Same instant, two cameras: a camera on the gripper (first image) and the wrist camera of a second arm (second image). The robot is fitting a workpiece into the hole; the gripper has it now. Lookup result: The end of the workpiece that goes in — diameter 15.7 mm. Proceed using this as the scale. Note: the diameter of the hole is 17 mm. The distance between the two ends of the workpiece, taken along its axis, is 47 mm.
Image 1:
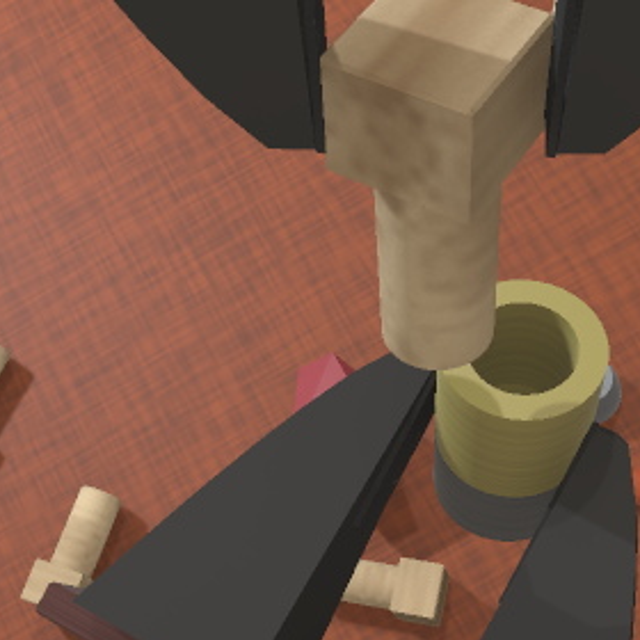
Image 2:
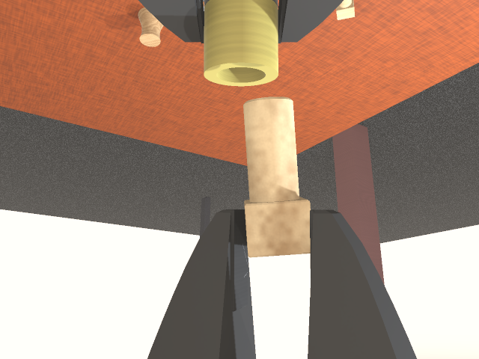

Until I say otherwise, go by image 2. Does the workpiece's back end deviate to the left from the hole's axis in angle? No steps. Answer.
no
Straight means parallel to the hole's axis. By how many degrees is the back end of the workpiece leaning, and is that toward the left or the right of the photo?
4°, toward the right.
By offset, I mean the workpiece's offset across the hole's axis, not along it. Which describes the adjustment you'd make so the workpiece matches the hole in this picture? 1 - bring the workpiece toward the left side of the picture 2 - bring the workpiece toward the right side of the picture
1
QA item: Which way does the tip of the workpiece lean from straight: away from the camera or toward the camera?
The tip leans 5° toward the camera.
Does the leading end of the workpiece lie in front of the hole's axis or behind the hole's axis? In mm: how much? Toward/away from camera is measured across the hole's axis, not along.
in front, 11.2 mm
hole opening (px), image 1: (523, 347)
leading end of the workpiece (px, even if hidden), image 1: (437, 330)
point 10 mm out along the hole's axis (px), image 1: (528, 306)
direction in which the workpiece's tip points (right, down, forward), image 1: [0.03, 0.54, 0.84]
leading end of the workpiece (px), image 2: (267, 101)
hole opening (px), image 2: (241, 75)
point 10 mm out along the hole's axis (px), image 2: (241, 103)
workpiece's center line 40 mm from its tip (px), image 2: (276, 227)
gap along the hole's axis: 12.0 mm
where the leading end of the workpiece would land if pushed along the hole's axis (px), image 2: (267, 64)
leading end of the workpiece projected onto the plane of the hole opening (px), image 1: (436, 379)
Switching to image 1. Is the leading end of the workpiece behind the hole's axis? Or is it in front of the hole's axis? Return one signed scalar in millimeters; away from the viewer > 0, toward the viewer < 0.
-6.9
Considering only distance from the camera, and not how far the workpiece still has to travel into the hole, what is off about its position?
It is too close to the camera
